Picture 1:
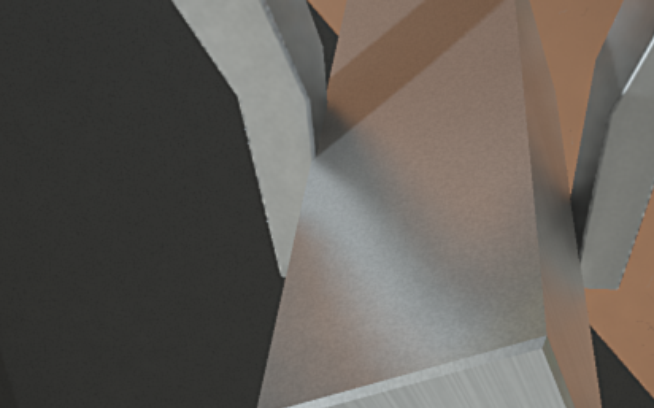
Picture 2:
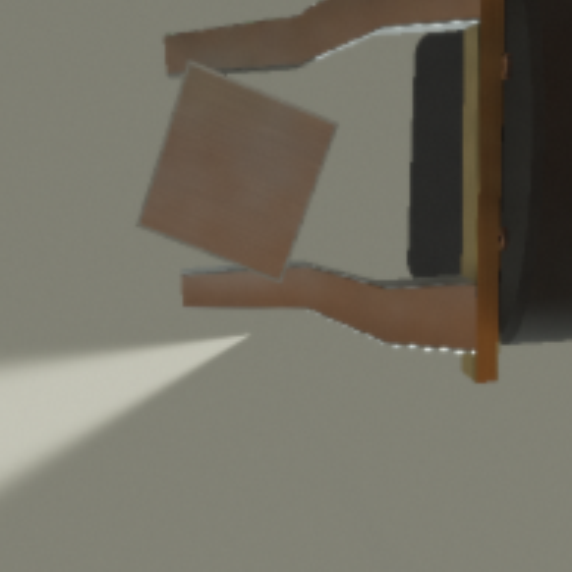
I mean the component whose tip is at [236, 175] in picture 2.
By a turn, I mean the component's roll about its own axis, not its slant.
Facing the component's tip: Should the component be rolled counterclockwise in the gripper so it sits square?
yes
